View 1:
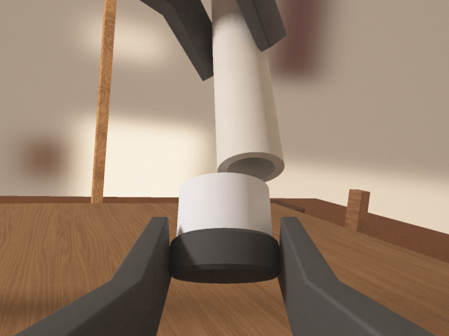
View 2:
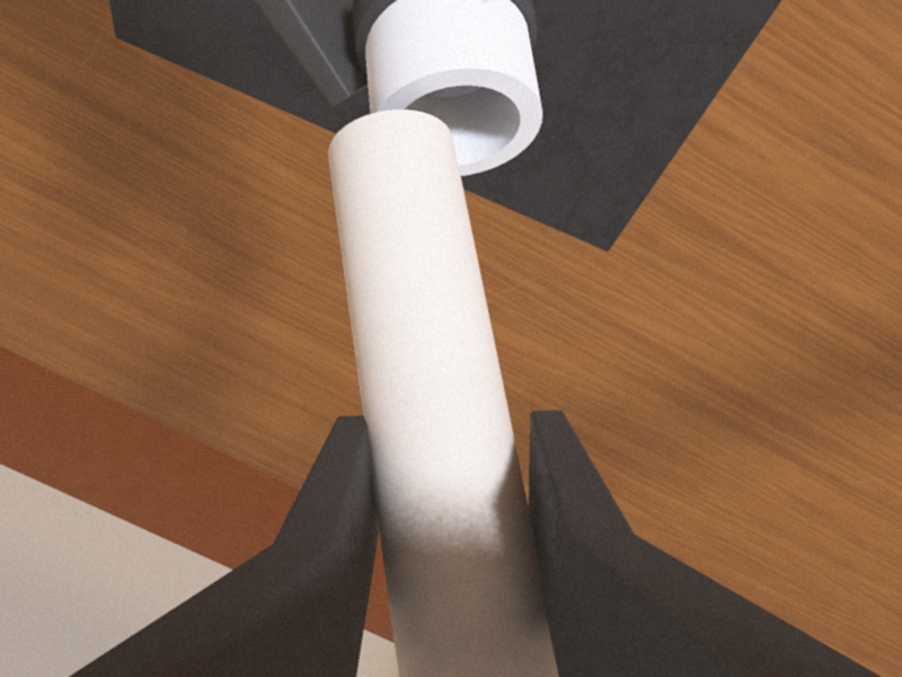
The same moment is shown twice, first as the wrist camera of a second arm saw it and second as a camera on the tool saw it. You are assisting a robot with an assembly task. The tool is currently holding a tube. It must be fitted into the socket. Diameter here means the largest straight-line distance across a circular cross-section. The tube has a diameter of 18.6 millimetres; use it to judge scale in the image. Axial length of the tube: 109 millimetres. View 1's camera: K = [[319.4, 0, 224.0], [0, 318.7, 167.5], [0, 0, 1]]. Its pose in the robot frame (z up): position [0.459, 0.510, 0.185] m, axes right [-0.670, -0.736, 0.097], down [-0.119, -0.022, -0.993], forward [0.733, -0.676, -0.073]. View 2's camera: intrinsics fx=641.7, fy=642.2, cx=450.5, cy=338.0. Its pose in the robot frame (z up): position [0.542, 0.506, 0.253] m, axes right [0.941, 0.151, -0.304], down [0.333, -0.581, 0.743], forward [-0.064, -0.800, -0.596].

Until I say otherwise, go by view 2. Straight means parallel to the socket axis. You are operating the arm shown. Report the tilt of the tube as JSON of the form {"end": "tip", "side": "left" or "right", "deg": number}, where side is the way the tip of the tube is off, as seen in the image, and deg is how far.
{"end": "tip", "side": "left", "deg": 3.8}
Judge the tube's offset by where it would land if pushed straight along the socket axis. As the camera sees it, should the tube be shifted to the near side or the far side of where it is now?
the far side
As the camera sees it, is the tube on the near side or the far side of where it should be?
the near side
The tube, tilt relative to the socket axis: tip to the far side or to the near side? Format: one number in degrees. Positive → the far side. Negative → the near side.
-0.9
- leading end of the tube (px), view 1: [250, 169]
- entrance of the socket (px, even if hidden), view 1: [224, 191]
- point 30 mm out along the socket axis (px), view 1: [224, 108]
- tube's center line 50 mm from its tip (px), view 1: [239, 47]
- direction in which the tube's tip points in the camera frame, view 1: [0.04, 0.87, -0.49]
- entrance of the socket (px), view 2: [457, 129]
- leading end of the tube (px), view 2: [391, 150]
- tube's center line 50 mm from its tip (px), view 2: [449, 490]
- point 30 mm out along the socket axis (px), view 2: [481, 312]
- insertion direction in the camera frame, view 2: [-0.11, -0.94, 0.31]
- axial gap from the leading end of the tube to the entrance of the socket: 4 mm
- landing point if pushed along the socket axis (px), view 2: [389, 130]
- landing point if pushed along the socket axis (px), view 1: [251, 181]
